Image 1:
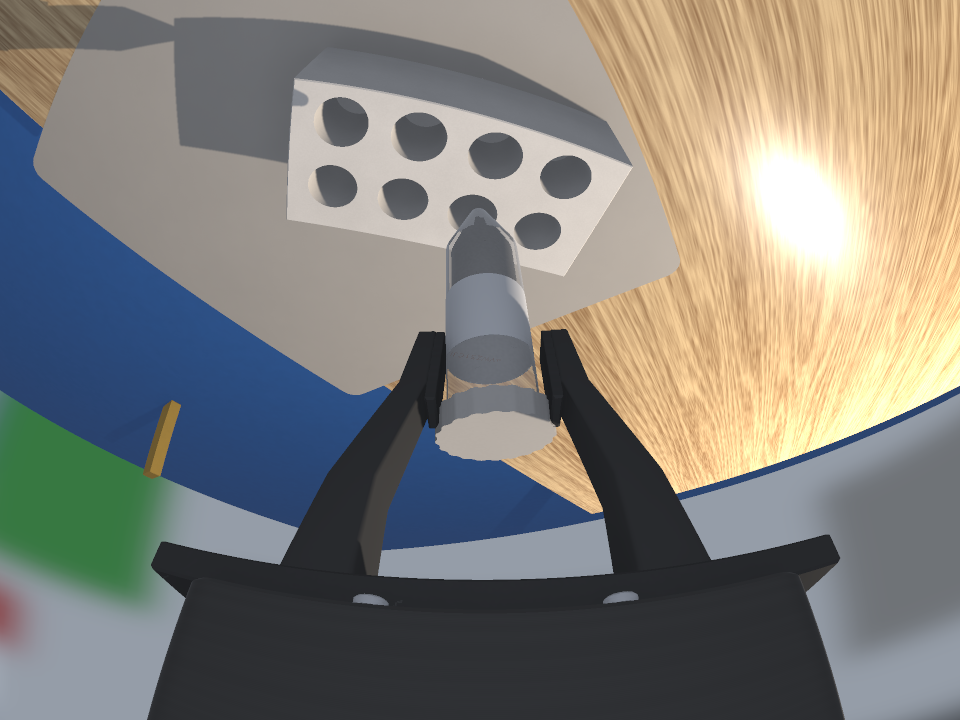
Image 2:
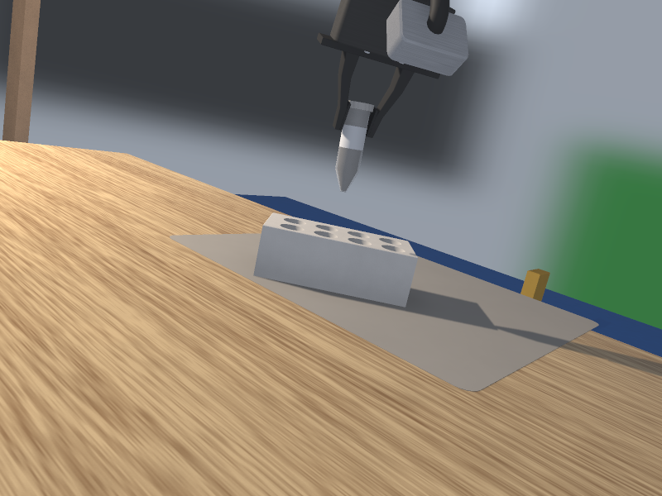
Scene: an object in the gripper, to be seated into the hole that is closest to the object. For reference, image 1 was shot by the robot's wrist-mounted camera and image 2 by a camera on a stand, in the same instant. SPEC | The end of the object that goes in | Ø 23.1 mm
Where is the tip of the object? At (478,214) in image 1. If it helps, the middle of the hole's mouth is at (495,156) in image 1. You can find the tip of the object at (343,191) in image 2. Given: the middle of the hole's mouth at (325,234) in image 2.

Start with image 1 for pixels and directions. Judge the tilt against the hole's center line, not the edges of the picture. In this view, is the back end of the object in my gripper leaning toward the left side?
No
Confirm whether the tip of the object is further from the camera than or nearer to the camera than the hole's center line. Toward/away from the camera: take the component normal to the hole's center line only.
Nearer
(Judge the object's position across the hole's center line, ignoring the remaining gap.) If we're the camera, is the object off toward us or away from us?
toward us
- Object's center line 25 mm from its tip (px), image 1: (482,261)
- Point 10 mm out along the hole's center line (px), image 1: (496,167)
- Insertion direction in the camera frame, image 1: [-0.02, -0.82, 0.57]
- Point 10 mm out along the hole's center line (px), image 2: (328,224)
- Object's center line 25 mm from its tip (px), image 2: (347,166)
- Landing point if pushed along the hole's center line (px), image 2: (333,235)
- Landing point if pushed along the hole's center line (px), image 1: (476,155)
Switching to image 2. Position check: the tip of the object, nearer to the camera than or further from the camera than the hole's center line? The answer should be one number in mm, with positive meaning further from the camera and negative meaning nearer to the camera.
+2.2
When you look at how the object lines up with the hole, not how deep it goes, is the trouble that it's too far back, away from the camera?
Yes
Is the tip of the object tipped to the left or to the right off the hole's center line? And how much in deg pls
Right, 2 degrees
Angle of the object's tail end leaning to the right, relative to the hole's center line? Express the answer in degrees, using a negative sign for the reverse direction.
-2
